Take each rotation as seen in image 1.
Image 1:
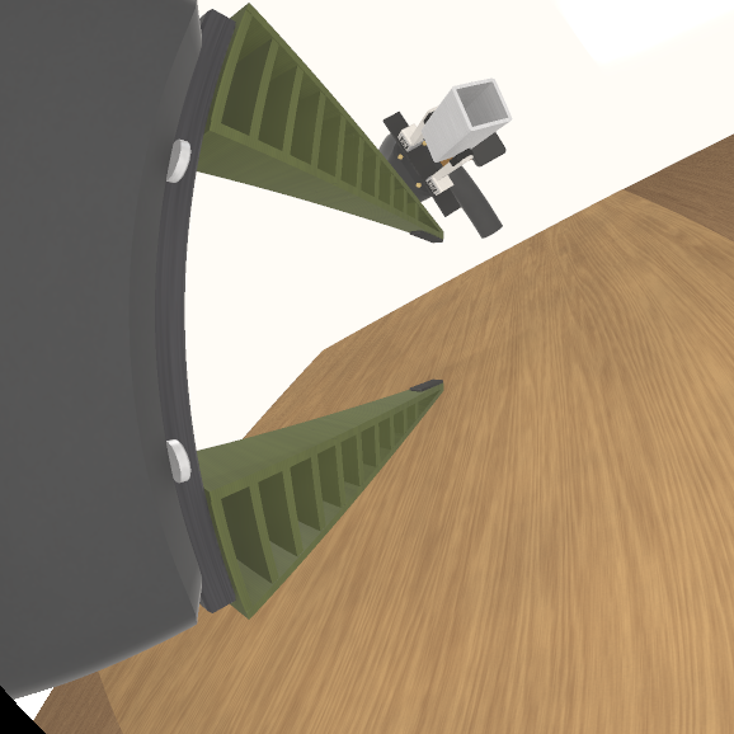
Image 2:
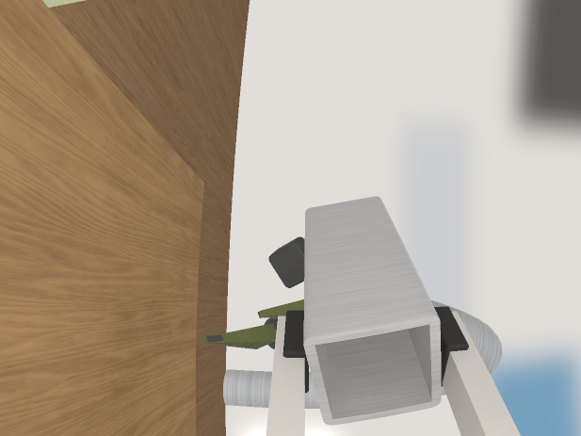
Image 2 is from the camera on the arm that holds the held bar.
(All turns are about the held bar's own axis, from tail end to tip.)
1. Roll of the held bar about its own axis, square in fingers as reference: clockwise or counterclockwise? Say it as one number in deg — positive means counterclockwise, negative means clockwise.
-10.7

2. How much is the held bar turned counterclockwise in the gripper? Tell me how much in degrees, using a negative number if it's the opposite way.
-10.7
